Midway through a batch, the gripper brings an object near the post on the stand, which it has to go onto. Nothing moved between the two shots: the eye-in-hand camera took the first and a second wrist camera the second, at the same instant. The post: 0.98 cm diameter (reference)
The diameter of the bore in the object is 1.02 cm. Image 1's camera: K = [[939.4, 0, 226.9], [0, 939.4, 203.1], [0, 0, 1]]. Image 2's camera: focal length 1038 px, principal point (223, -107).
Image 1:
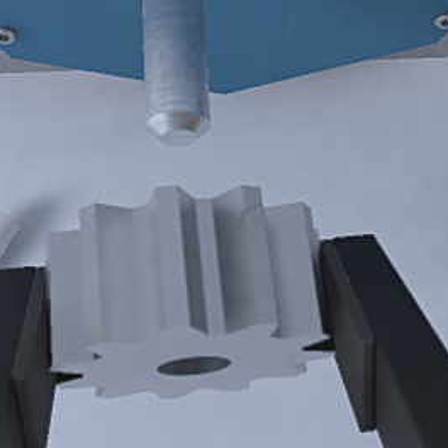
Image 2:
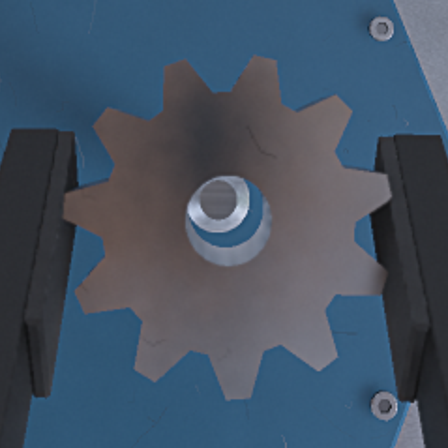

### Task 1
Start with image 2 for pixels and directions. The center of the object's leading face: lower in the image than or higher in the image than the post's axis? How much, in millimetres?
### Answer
0.0 mm
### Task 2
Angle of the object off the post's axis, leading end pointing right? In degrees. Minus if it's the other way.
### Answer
3
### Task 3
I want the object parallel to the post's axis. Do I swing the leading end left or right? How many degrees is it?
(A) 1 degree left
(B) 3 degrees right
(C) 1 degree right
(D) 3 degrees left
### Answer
D
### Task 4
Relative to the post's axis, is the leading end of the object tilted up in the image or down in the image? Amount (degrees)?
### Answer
Up, 1 degree
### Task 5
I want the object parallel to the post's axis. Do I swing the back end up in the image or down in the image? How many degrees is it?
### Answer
Up, 1 degree
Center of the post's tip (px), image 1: (178, 138)
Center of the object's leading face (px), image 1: (182, 241)
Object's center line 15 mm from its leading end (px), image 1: (191, 343)
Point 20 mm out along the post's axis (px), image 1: (183, 264)
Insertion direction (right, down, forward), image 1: [-0.05, -0.92, 0.39]
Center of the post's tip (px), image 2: (218, 200)
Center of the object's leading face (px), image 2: (225, 208)
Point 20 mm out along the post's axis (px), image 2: (227, 209)
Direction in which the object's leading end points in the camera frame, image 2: [-0.01, 0.22, 0.98]
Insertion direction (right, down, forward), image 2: [-0.06, 0.22, 0.97]
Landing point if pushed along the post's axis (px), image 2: (218, 200)
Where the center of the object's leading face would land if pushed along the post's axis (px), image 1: (178, 138)
